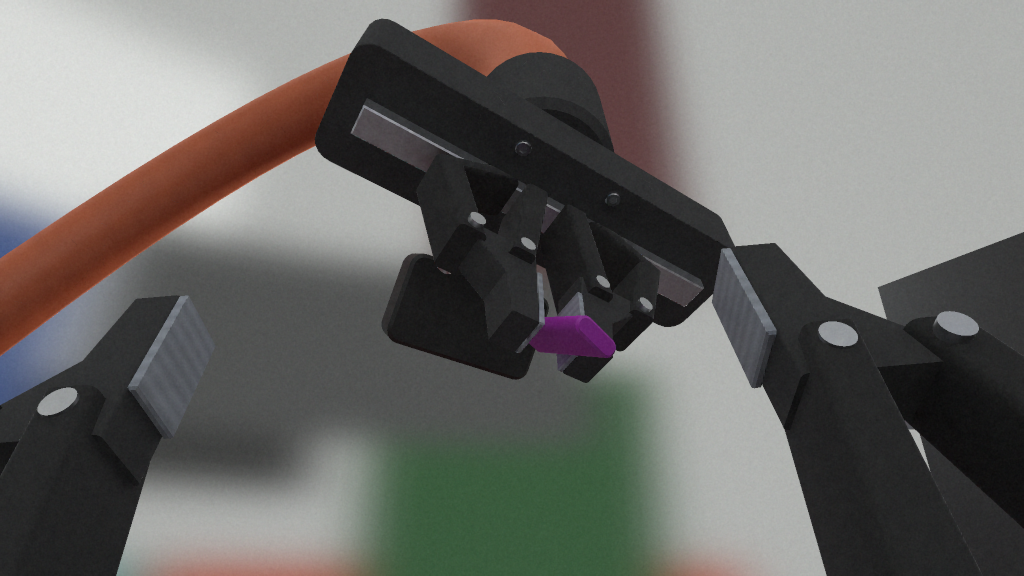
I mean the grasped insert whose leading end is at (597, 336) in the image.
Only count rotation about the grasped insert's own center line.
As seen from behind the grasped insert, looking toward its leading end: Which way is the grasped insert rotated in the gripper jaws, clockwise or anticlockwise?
anticlockwise
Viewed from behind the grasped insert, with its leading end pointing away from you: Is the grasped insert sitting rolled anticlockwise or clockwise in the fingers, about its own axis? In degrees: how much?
anticlockwise, 18.8°
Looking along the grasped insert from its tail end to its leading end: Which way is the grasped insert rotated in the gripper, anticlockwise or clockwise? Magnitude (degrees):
anticlockwise, 18.8°
